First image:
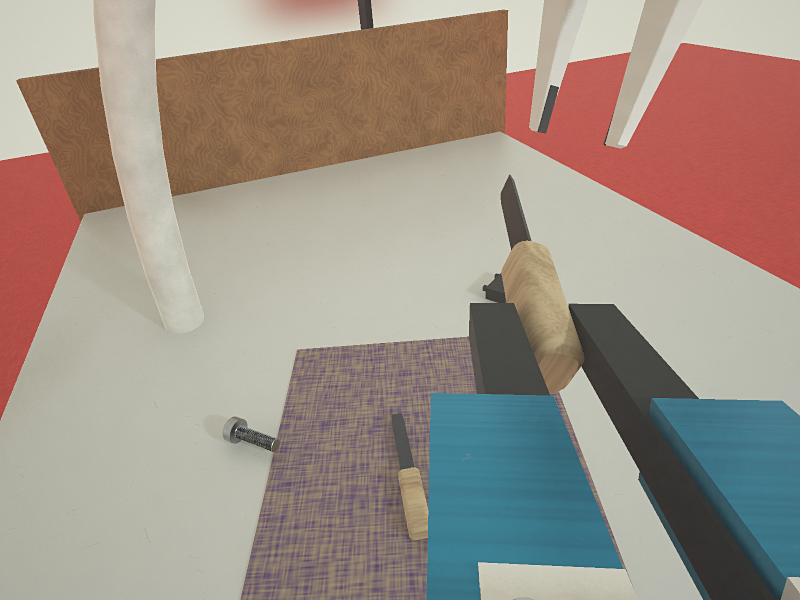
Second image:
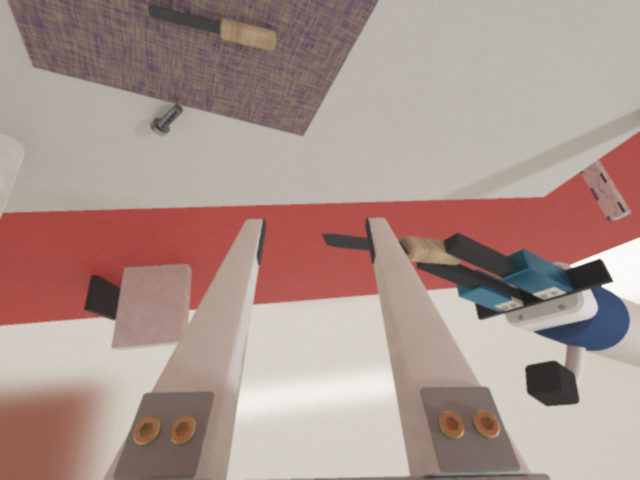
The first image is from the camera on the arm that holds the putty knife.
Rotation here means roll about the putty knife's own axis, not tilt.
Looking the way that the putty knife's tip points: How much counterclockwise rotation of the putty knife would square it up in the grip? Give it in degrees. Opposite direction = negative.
19
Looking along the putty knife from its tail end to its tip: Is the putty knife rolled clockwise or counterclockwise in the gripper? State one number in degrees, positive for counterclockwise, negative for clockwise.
-19
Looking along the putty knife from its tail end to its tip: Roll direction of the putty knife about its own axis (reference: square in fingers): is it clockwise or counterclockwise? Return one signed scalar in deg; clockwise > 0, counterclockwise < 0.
19
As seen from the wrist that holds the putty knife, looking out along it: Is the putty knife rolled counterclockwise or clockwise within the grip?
clockwise
